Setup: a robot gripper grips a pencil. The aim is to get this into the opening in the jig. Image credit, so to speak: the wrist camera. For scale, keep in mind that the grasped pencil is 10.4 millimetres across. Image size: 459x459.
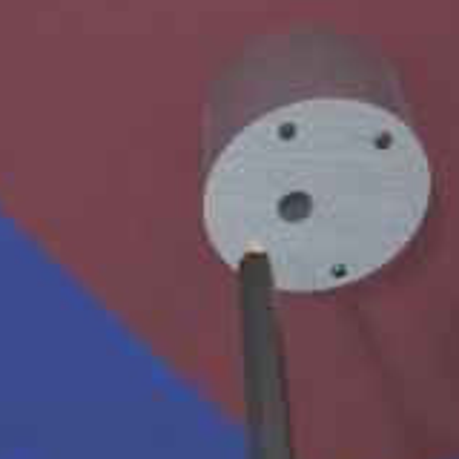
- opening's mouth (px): (295, 207)
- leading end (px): (252, 233)
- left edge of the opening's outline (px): (277, 210)
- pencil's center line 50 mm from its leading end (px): (263, 356)
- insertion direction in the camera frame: [0.00, -0.77, 0.64]
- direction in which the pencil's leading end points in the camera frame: [0.00, -0.77, 0.64]
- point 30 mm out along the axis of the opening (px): (304, 264)
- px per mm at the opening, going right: 3.0
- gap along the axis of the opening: 3.23 cm
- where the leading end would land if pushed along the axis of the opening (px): (247, 171)
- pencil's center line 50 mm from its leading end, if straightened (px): (263, 356)
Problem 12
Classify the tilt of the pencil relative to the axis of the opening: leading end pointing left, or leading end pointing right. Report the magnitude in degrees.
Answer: 0.0°
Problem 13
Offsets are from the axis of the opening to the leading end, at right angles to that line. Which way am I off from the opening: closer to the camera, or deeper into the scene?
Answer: Closer to the camera.
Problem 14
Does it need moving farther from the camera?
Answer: Yes.
